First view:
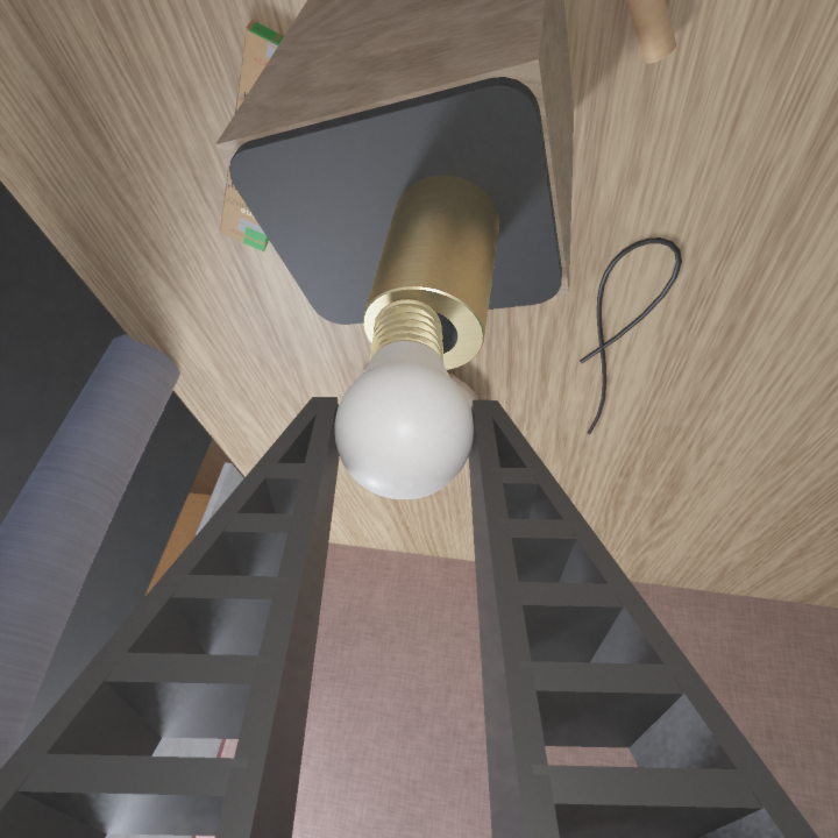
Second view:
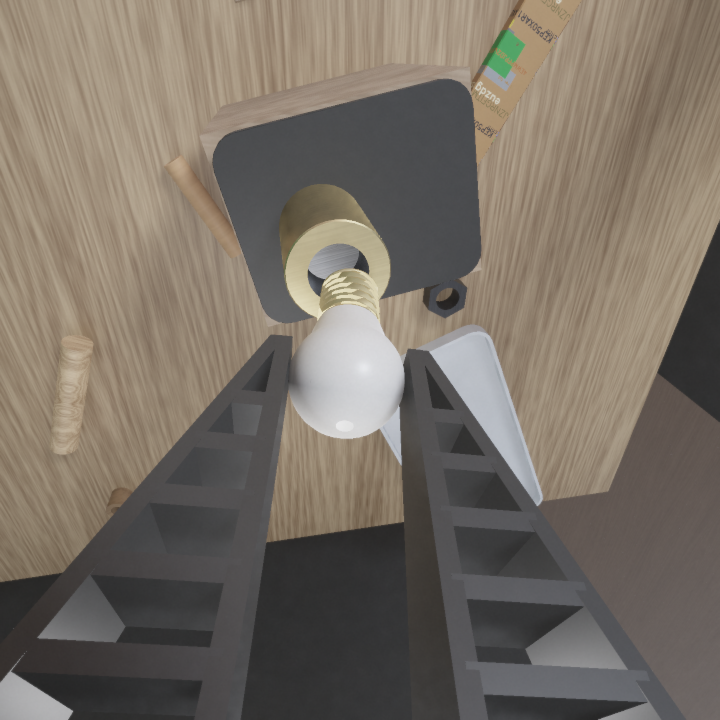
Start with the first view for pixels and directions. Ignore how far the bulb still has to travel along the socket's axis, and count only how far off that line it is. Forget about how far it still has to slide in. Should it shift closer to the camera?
No
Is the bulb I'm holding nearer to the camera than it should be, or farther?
It's nearer than it should be.
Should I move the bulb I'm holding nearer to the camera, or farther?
I should move it farther.
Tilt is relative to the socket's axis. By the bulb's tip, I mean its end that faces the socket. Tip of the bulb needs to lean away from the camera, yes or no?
No
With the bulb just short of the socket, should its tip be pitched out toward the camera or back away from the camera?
Out toward the camera
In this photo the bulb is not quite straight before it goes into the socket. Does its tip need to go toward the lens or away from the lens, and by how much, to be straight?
Toward the lens, 14.3°
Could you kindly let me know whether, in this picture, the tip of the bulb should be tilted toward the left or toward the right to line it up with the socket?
The tip should be tilted toward the right.
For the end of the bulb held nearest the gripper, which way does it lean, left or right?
right
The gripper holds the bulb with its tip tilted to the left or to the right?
The tip is tilted to the left.
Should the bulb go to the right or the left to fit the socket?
It should go to the right.
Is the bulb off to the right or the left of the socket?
It's off to the left.
